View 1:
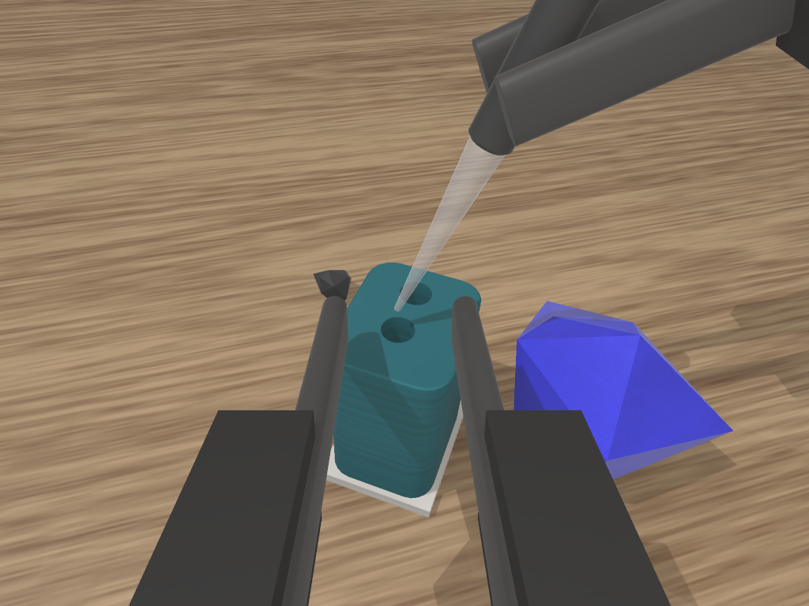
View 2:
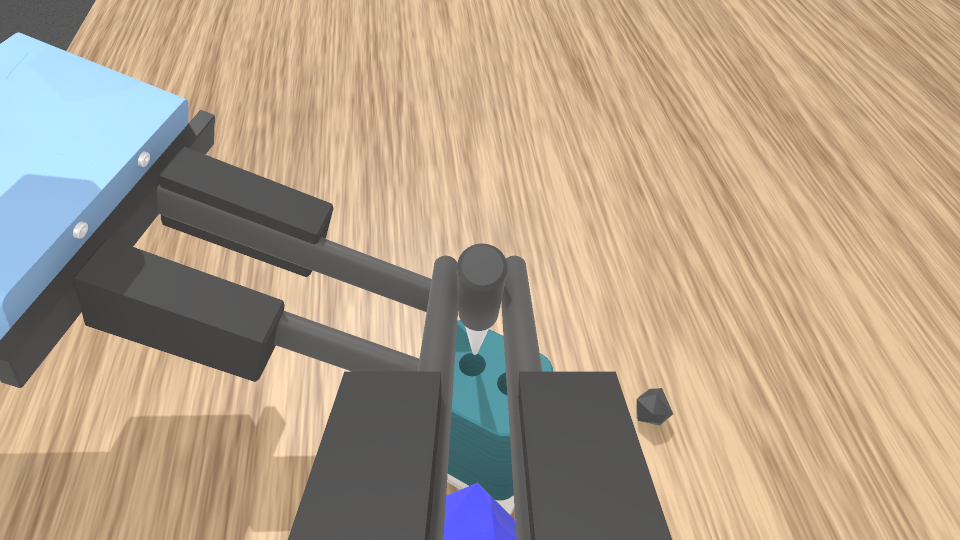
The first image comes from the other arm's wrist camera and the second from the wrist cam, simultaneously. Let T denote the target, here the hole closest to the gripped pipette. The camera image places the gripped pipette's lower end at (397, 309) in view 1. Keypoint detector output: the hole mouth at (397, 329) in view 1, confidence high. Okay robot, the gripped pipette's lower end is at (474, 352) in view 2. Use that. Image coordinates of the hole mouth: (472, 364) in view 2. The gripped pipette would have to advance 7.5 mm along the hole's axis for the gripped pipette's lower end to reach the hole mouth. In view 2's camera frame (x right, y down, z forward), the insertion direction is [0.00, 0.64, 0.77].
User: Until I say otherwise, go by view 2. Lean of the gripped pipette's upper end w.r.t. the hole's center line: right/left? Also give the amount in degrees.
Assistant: Right, 1°

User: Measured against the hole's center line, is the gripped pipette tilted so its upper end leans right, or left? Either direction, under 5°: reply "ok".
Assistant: ok

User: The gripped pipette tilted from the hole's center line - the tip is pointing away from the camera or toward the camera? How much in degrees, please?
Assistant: Away, 21°

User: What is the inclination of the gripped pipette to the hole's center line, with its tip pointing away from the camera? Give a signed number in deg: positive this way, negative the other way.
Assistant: 21
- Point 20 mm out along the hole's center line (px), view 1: (401, 279)
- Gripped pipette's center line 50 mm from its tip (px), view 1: (480, 158)
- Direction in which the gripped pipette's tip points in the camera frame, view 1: [-0.38, 0.69, 0.61]
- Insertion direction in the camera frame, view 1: [-0.05, 0.69, 0.72]
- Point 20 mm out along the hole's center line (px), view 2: (471, 333)
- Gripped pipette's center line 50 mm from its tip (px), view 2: (478, 315)
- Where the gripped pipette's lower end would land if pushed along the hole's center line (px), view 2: (475, 363)
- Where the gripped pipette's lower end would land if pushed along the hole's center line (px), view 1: (395, 327)

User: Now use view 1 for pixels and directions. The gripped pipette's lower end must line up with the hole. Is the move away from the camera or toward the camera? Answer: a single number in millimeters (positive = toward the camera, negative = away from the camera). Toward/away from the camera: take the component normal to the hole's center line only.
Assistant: 1
